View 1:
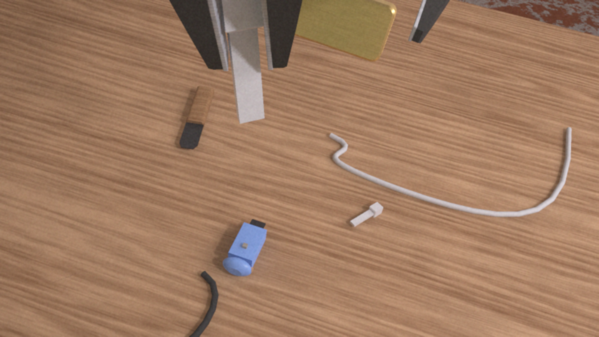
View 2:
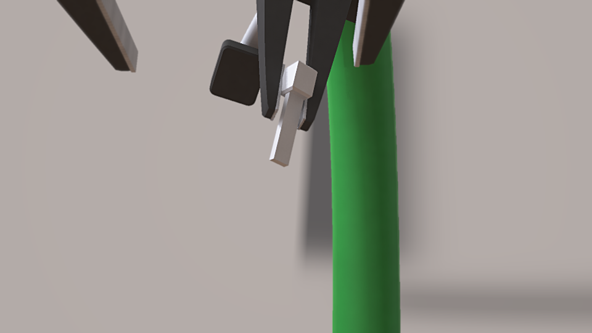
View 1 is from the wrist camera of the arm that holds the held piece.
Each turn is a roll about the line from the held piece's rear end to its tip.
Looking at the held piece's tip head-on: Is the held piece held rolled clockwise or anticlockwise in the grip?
Clockwise
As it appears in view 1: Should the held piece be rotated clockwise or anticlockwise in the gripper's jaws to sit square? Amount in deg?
18° clockwise
